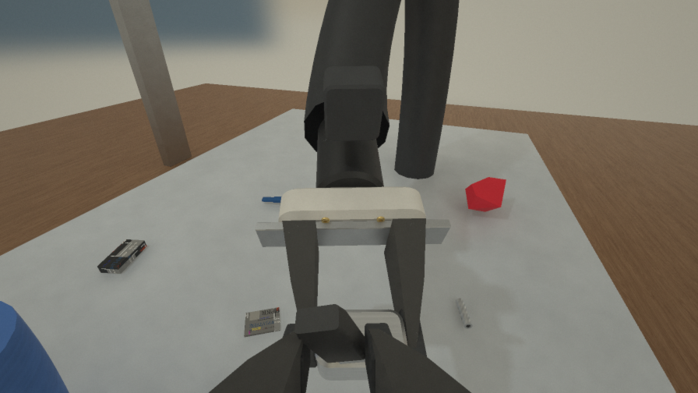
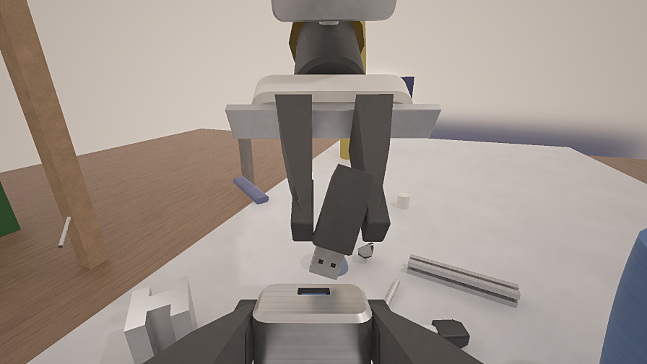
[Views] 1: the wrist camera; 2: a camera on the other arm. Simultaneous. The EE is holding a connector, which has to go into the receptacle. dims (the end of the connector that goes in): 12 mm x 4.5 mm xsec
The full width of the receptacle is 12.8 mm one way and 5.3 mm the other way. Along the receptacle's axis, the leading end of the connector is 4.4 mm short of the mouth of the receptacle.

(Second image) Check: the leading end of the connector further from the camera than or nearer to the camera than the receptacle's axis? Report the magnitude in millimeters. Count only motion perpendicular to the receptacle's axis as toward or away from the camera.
6 mm further
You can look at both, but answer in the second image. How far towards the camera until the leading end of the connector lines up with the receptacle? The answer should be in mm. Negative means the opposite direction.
6
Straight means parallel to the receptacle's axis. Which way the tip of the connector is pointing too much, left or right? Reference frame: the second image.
It points too much to the left.
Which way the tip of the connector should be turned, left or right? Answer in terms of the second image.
It should be turned to the right.
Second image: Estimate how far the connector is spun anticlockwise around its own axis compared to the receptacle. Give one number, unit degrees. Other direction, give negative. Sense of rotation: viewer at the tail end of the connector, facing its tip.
0
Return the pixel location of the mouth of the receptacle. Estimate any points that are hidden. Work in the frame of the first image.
[360, 345]
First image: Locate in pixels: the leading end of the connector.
[353, 357]
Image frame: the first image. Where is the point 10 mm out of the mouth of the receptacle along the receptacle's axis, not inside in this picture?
[361, 338]
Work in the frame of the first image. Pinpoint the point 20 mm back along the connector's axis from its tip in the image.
[339, 343]
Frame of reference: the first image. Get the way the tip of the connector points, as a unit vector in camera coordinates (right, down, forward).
[0.30, 0.67, 0.68]
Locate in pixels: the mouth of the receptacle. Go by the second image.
[313, 291]
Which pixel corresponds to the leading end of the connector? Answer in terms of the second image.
[322, 273]
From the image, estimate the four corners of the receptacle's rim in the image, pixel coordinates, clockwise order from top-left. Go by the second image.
[297, 287], [329, 288], [330, 294], [297, 294]
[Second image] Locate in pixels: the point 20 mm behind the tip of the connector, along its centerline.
[337, 229]
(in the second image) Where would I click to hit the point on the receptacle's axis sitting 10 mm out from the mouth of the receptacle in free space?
[313, 266]
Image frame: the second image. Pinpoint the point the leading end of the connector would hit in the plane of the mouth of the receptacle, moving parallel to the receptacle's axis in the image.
[322, 284]
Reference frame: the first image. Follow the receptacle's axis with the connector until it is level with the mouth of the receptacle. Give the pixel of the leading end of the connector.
[352, 359]
